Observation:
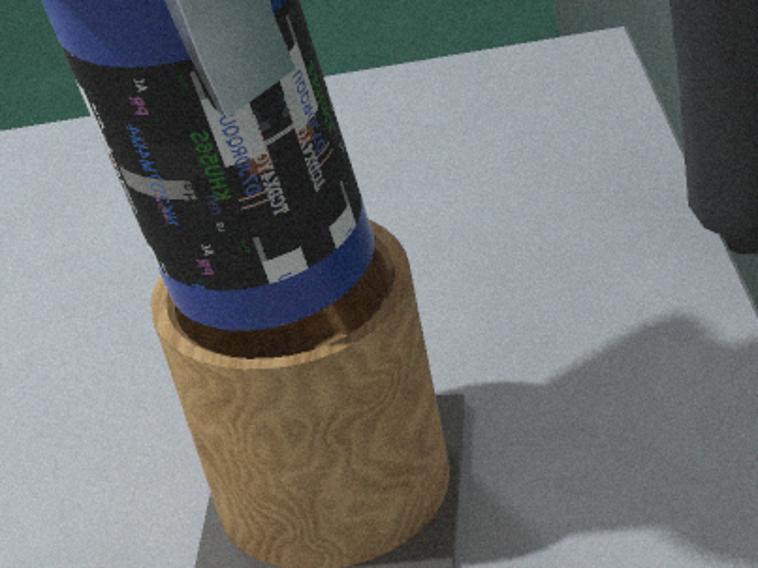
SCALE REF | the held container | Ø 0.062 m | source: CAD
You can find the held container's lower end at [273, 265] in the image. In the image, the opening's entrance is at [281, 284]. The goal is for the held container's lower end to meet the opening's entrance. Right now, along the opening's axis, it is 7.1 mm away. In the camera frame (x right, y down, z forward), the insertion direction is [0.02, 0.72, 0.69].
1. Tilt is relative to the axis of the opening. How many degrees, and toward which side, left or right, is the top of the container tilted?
4 degrees, left
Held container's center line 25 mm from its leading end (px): [248, 199]
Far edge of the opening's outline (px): [265, 224]
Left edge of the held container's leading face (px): [177, 293]
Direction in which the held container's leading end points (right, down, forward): [0.10, 0.70, 0.71]
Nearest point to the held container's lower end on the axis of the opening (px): [276, 265]
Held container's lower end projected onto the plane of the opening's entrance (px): [278, 284]
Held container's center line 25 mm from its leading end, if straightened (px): [255, 197]
